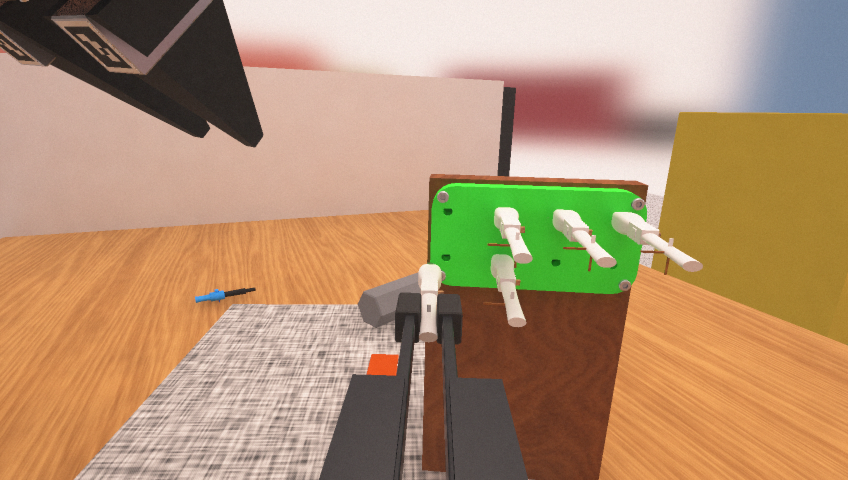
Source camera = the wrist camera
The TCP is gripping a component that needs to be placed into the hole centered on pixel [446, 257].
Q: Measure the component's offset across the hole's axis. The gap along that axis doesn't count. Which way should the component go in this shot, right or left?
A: It should go right.
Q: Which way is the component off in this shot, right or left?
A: It's off to the left.
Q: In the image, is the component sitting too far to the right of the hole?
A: No
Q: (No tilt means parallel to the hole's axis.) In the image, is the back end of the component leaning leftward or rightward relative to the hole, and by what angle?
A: Rightward, 3°
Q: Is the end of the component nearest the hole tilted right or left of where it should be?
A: left
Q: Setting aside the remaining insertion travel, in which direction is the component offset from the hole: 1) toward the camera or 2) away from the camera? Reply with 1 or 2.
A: 2
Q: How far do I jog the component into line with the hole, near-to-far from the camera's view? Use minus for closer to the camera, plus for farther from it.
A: -4.9 mm
